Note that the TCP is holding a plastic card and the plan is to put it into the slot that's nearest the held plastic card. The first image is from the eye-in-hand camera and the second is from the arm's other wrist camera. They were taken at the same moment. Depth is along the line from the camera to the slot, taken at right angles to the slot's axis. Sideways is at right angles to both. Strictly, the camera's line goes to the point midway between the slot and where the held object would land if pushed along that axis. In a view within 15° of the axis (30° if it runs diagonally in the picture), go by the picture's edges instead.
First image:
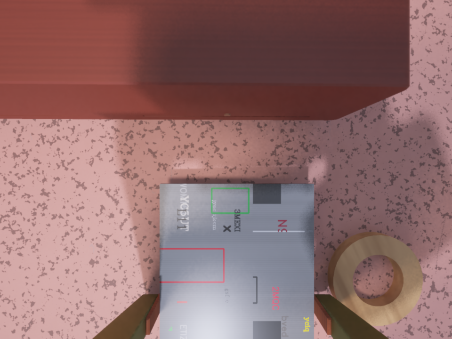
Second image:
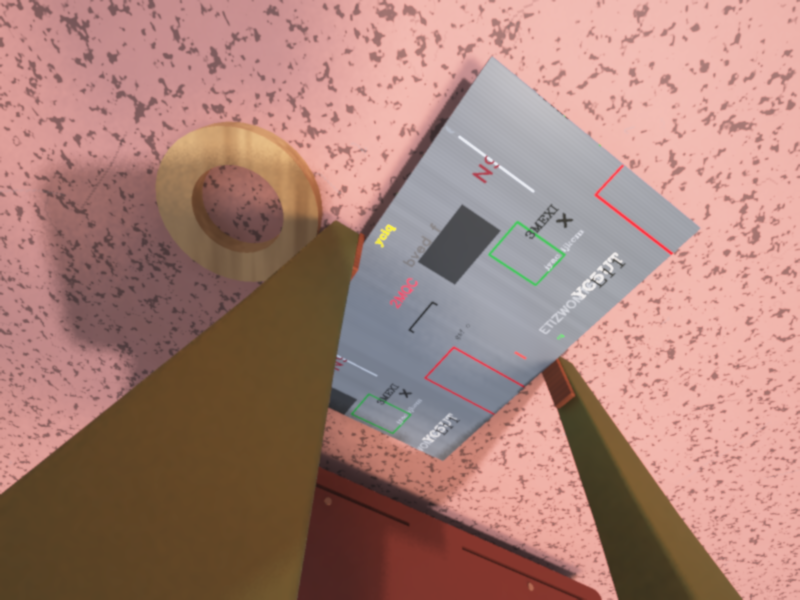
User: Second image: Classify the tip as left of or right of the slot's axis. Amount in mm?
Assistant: left, 6.1 mm

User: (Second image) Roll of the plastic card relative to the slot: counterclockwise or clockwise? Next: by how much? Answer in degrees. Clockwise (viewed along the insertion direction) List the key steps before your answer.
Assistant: Across its tip, its midline runs from x=275, y=382 to x=438, y=458
Matched to the slot, that would run from x=275, y=380 to x=438, y=460
So it's rolled about 1° counterclockwise
Answer: counterclockwise, 1 degree

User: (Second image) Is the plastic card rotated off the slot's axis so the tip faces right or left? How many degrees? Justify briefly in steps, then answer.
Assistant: Tip at x=362, y=422
50 mm back along its center line: x=480, y=290
If it were straight, that would be at x=480, y=290
The difference has a component of 0.0 px right
At about 4.6 px/mm, that's 0.0 / 4.6 = 0.0 mm
Its back end leans asin(0.0 / 50) = 0° that way
Answer: 0 degrees

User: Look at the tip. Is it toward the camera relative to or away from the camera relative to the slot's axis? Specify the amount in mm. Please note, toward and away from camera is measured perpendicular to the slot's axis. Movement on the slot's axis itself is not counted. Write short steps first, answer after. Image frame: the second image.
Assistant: The second image: tip at x=362, y=422, slot at x=329, y=490
The first image: tip at x=236, y=183, slot at x=226, y=116
Let g be the gap along the axis, d the offset away from the second image's camera, and s the offset to the right in the second image
s ≈ -6.1 mm
In the second image it looks 17.3 mm out along the axis: 0.65 g + 0.76 d + 0.03 s = 17.3
In the first image it looks 23.1 mm out along the axis: 0.98 g + 0.18 d - 0.1 s = 23.1
Solving: g = 22.2 mm, d = 4.0 mm
Answer: away, 4.0 mm

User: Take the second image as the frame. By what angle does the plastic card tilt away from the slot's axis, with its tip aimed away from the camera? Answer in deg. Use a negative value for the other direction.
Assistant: 0

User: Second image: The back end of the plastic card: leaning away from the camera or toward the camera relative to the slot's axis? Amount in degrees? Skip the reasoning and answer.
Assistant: 0 degrees
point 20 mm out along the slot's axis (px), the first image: x=226, y=177
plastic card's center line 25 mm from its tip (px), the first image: x=236, y=254
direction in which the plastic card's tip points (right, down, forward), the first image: [0.00, -1.00, 0.00]
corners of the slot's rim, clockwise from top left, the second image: x=245, y=451, x=406, y=521, x=406, y=525, x=243, y=455
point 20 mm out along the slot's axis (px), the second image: x=366, y=451
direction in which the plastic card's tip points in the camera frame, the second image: [-0.56, 0.70, 0.44]
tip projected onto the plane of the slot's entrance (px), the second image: x=322, y=466
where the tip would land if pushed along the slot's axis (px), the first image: x=236, y=120
